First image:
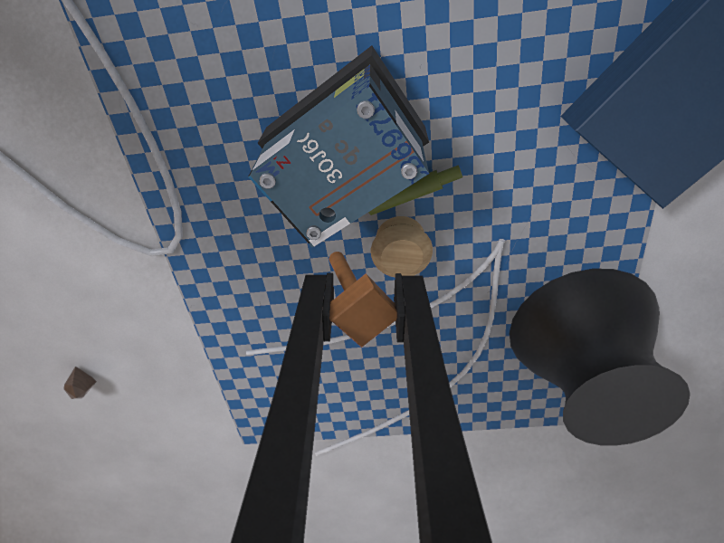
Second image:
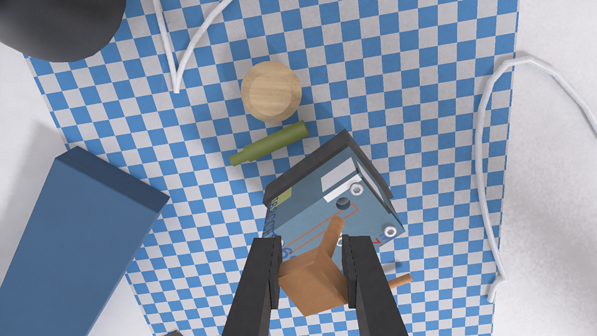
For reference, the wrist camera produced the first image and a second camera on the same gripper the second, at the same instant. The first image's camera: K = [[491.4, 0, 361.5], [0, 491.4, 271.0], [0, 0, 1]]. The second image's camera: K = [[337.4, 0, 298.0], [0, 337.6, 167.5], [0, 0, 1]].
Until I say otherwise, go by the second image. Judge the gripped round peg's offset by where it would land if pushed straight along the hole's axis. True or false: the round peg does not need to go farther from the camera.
False
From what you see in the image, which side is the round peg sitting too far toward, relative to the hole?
The left
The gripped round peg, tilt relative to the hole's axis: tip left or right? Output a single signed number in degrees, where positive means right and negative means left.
+19
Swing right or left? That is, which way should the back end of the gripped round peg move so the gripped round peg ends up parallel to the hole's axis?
Right
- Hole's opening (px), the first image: (327, 215)
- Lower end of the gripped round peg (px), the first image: (336, 258)
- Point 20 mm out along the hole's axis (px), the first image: (323, 240)
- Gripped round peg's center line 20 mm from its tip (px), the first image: (351, 287)
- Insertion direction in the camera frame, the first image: [0.02, -0.57, 0.82]
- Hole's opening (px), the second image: (343, 203)
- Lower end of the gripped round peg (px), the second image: (337, 222)
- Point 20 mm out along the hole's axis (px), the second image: (348, 227)
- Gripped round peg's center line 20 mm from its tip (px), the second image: (324, 254)
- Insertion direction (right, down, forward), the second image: [0.01, -0.39, 0.92]
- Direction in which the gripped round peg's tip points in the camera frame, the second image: [0.32, -0.41, 0.85]
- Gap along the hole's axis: 23.7 mm
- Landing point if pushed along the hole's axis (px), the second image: (332, 194)
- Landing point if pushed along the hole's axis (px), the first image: (340, 226)
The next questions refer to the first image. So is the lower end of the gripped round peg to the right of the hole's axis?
Yes
